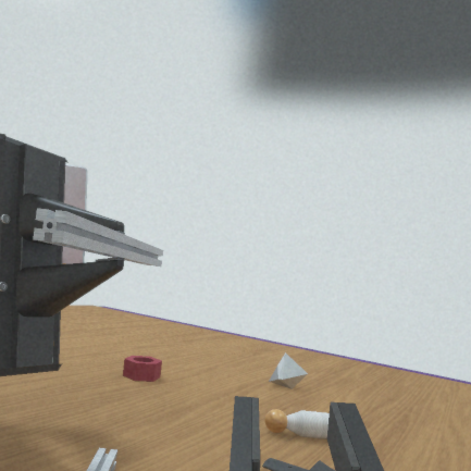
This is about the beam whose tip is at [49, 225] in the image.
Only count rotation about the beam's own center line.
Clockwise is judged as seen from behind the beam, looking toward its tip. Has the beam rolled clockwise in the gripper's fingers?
no

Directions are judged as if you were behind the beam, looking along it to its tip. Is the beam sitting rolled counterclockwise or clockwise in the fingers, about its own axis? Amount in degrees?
7.5° counterclockwise

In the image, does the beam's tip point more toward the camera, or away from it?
toward
